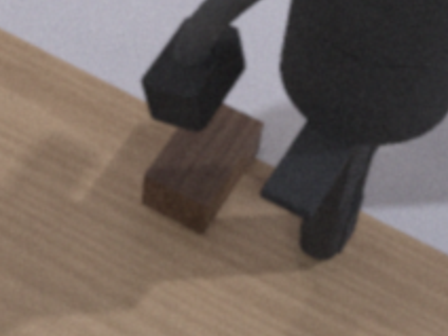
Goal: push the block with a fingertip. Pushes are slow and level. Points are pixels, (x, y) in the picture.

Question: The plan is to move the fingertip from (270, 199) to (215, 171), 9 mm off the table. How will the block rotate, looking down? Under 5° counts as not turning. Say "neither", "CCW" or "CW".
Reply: neither
